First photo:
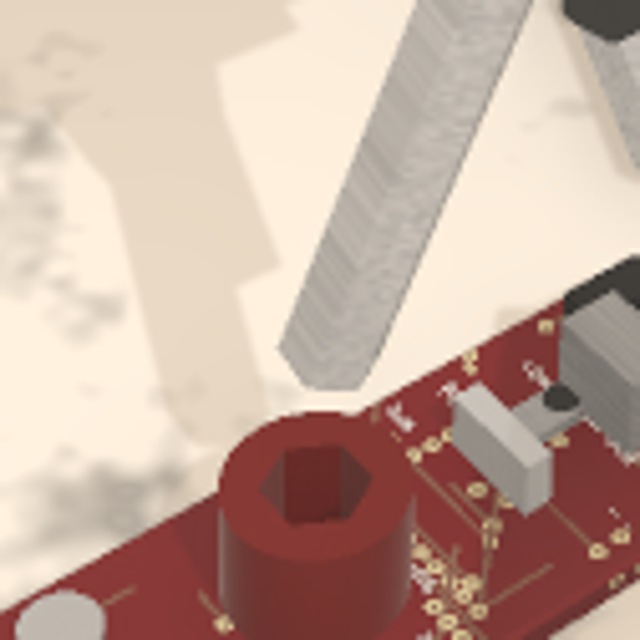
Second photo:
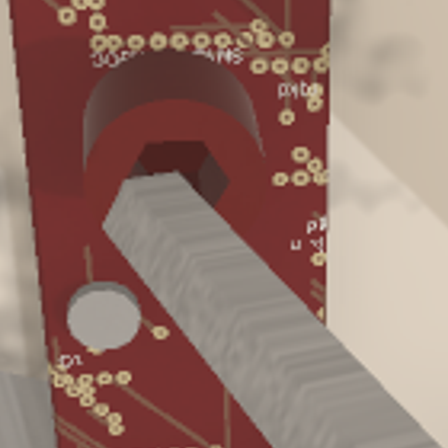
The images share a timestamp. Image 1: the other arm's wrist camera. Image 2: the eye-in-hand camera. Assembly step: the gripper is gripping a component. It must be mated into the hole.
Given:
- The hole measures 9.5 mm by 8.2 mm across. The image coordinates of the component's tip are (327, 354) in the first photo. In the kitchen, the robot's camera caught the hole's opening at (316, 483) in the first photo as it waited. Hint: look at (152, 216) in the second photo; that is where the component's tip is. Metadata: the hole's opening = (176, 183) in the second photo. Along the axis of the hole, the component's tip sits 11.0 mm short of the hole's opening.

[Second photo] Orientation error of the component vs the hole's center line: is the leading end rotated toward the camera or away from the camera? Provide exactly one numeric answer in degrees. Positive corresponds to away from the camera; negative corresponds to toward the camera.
5

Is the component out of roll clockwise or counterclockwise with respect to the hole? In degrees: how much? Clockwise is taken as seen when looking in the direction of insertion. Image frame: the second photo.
0°

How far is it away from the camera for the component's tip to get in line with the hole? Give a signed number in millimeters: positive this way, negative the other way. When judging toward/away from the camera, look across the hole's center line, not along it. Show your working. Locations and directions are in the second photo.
The second photo: leading end at (152, 216), hole at (176, 183)
The first photo: leading end at (327, 354), hole at (316, 483)
Let g be the gap along the axis, d the offset away from the second photo's camera, and s the offset to the right in the second photo
s ≈ -2.3 mm
In the second photo it looks 2.5 mm out along the axis: 0.45 g + 0.89 d + 0.02 s = 2.5
In the first photo it looks 10.0 mm out along the axis: 0.68 g - 0.44 d - 0.59 s = 10.0
Solving: g = 11.0 mm, d = -2.7 mm
Answer: 2.7

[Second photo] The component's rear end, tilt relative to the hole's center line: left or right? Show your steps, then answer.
Leading end at (152, 216)
30 mm back along its center line: (292, 378)
If it were straight, that would be at (168, 434)
The difference has a component of 127.6 px right
At about 15.4 px/mm, that's 127.6 / 15.4 = 8.3 mm
Its rear end leans asin(8.3 / 30) = 16° that way, so its leading end points left
Answer: Right
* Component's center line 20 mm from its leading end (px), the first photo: (390, 204)
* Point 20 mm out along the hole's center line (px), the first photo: (317, 304)
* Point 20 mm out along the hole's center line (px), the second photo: (189, 300)
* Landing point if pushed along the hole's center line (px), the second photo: (147, 156)
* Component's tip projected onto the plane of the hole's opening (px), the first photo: (326, 451)
